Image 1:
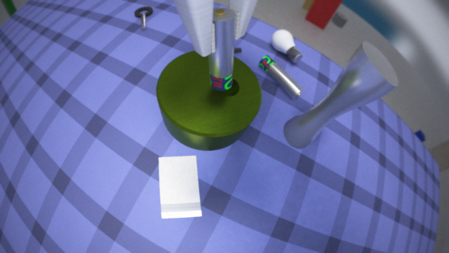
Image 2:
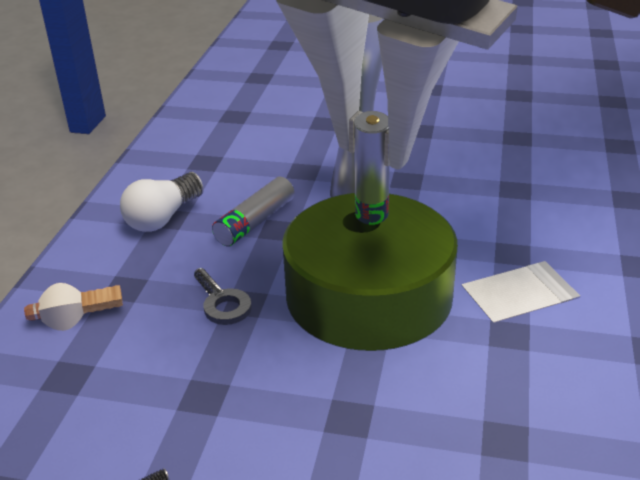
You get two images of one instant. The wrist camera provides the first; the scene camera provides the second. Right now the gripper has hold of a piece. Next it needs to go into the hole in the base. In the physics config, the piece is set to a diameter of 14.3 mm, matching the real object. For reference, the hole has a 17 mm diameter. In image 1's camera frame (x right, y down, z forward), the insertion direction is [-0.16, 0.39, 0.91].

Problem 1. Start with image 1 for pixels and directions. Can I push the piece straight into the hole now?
Not yet. Tilt the piece's upper end 10° to the right, pivoting on its lower end. Shift the piece 4.6 mm to the right and 4.2 mm away from the viewer. Then push it straight in.
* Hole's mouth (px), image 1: [227, 86]
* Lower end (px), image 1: [221, 82]
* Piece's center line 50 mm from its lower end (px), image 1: [220, 13]
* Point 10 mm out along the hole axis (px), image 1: [230, 77]
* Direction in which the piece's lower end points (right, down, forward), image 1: [0.02, 0.45, 0.89]
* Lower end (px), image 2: [371, 213]
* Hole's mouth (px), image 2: [361, 221]
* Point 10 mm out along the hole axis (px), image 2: [361, 202]
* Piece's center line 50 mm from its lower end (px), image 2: [372, 121]
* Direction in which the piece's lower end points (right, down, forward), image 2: [0.04, 0.69, 0.72]
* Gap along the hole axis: 7.3 mm
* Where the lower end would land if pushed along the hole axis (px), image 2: [371, 227]
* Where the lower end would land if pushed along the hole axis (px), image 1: [219, 89]
